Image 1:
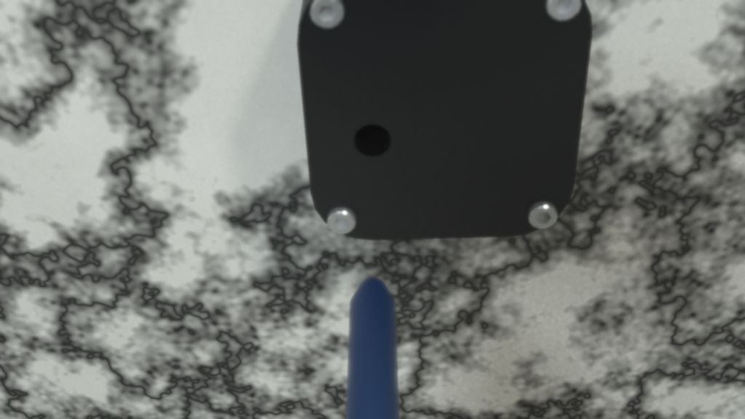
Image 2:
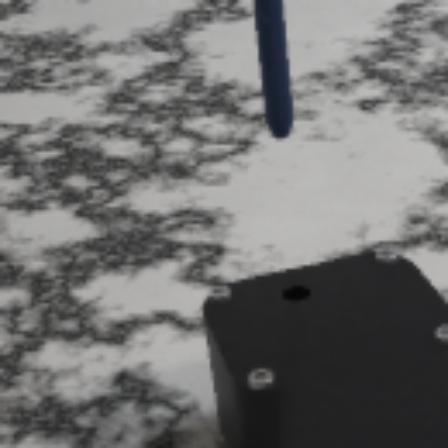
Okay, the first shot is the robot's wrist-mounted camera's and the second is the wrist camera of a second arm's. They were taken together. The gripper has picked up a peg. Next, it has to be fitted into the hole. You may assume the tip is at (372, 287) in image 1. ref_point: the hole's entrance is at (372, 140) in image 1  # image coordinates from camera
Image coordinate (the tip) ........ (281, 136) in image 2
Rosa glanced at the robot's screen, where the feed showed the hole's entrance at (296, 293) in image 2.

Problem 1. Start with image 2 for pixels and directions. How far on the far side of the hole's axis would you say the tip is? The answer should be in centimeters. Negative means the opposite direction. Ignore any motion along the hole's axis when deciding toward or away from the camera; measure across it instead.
0.00
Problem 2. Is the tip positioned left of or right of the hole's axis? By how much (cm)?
Right, 0.02 cm
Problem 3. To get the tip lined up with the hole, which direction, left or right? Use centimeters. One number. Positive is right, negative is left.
-0.02
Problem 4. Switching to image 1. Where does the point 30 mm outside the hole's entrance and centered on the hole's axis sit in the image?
(372, 242)
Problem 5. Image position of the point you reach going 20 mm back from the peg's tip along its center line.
(372, 393)
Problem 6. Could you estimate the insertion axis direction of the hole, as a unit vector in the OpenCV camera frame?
[0.00, -0.58, 0.82]
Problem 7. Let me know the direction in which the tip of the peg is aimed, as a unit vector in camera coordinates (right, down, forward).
[0.00, -0.58, 0.82]
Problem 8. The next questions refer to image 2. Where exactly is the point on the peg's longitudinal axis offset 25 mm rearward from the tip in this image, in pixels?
(270, 26)
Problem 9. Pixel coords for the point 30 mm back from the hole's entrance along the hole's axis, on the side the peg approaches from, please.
(284, 179)
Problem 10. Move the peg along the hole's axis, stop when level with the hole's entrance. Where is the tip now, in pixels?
(296, 293)
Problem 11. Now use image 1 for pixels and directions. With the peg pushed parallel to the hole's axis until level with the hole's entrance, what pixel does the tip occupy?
(372, 139)
